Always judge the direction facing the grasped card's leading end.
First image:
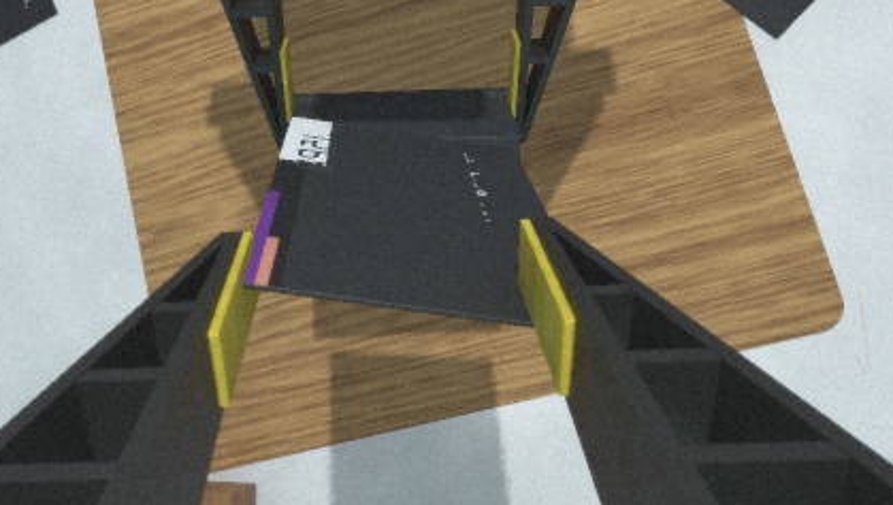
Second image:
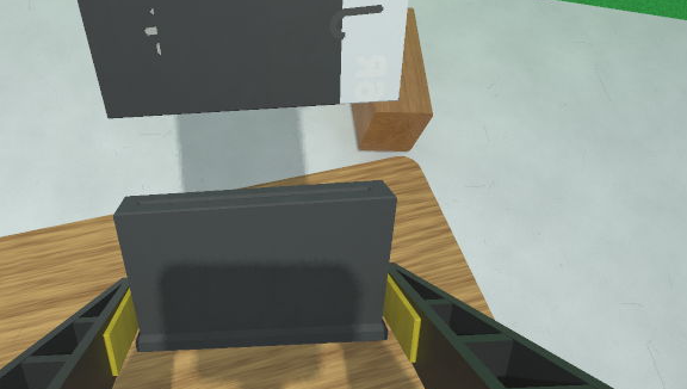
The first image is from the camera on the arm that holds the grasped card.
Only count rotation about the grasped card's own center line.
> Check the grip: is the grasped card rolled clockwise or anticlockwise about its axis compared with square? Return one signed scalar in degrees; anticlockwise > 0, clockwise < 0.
11.5

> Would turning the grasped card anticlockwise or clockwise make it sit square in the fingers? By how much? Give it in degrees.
11.5 deg clockwise
